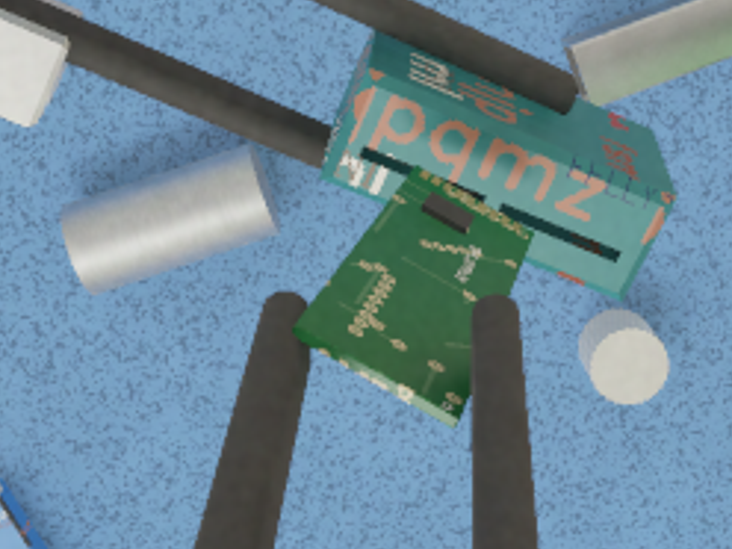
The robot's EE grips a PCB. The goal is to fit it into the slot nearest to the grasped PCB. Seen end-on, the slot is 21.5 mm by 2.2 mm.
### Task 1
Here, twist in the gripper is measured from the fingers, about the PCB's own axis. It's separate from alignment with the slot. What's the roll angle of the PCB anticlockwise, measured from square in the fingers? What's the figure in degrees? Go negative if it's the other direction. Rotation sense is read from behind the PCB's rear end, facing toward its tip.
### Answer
-27.3

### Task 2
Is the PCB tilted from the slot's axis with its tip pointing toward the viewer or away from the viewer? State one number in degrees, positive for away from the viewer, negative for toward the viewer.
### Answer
+5.0

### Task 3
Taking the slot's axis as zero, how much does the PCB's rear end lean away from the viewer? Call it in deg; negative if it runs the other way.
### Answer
-5.0

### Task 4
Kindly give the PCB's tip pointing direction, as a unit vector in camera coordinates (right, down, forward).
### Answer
[0.17, -0.27, 0.95]

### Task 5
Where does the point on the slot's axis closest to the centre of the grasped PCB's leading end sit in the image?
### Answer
[421, 200]

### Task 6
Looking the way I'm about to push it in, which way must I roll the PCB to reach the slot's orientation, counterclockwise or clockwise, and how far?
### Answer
Counterclockwise, 4.0°.

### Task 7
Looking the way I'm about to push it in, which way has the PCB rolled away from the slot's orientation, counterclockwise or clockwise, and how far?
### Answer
Clockwise, 4.0°.

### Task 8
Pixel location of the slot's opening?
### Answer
[423, 176]

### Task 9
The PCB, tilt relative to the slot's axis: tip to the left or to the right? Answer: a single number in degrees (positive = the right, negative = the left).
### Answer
+9.9

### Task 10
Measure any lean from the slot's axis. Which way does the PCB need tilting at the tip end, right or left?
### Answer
Left

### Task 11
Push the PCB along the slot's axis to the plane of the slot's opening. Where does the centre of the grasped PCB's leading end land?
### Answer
[472, 178]

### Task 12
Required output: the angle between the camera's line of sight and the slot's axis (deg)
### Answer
21.0

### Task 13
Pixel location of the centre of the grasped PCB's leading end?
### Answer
[473, 202]

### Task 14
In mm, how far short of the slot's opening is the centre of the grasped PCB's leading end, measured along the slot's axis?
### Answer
10.1 mm

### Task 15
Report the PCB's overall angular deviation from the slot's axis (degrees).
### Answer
11.0
